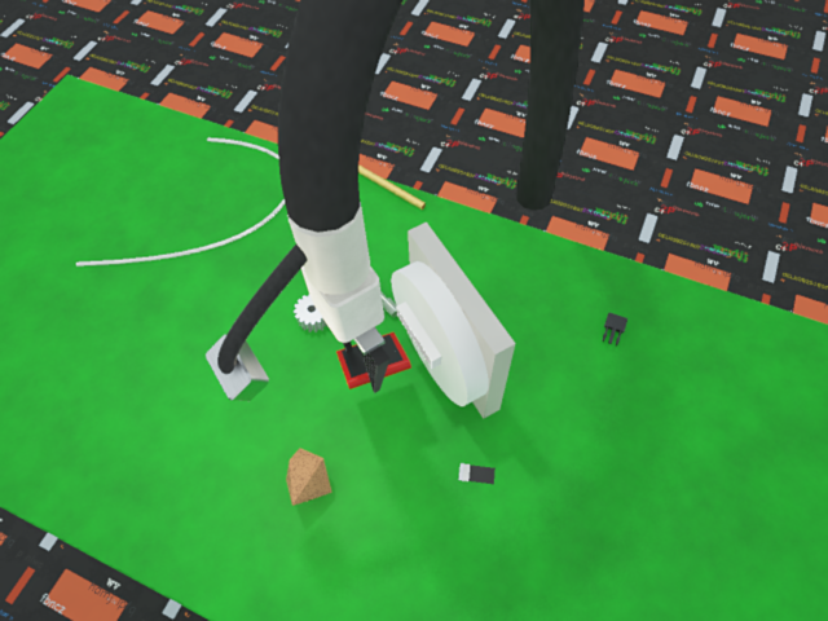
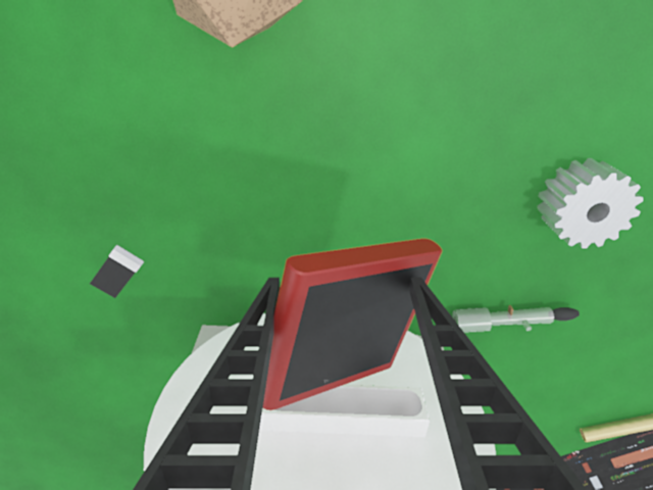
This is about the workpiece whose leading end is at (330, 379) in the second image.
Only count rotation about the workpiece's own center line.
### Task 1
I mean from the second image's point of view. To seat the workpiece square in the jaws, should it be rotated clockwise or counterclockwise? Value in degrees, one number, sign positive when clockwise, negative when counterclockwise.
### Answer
32
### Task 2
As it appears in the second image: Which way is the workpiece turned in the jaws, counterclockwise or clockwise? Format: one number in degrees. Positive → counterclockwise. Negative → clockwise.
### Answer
32
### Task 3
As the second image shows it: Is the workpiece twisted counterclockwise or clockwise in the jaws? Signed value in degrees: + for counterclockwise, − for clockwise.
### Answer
32
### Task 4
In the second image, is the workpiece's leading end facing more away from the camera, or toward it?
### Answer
away
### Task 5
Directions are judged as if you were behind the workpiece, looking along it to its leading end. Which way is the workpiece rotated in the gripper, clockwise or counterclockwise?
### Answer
counterclockwise
